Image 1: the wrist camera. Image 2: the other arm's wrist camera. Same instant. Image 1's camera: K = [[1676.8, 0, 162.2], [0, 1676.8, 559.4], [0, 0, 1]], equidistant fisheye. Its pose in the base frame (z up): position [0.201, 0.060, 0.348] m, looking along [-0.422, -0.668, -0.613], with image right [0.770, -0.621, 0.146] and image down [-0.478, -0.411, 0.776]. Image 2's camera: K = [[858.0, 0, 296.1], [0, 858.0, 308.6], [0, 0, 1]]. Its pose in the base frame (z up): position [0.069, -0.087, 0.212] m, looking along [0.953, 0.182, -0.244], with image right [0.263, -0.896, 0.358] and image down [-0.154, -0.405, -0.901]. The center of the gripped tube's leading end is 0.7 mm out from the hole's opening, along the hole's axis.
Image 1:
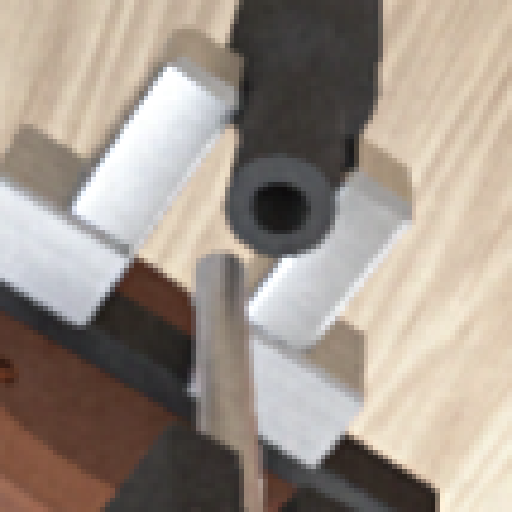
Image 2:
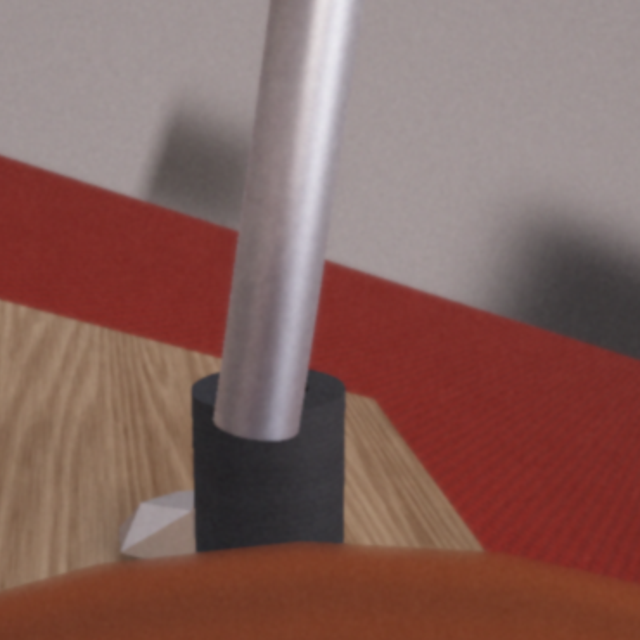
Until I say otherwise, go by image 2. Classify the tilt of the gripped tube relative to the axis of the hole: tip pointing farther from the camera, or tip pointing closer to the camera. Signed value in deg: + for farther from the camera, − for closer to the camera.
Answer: 0
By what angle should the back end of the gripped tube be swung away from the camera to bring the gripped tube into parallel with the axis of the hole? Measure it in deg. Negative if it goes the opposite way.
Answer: 0
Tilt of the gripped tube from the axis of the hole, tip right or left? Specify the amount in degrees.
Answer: Left, 8°
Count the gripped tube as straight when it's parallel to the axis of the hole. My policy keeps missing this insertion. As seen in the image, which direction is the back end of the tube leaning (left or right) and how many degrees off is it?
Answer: Right, 8 degrees
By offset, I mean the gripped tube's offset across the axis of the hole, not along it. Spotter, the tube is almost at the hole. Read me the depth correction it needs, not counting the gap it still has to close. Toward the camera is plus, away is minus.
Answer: -12 mm
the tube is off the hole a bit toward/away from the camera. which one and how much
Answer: toward, 12 mm
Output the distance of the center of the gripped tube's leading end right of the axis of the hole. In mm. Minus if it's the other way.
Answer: -1
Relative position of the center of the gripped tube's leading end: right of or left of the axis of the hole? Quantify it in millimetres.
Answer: Left, 1 mm
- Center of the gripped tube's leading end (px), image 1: (220, 272)
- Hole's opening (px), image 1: (279, 208)
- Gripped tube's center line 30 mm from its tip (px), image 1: (227, 407)
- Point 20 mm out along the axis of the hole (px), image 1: (268, 279)
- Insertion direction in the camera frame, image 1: [0.13, -0.60, 0.79]
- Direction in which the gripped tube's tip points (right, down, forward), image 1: [0.00, -0.66, 0.75]
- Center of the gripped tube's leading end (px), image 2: (256, 424)
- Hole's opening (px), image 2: (268, 387)
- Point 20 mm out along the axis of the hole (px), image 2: (266, 174)
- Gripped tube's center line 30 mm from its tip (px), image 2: (311, 43)
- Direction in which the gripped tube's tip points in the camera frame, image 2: [-0.15, 0.97, 0.20]
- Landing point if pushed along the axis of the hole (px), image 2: (256, 432)
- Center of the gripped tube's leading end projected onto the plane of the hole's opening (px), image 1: (220, 270)
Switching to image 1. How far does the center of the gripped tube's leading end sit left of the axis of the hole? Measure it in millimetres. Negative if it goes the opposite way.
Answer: 6
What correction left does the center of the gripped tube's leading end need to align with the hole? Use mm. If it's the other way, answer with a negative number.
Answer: -6
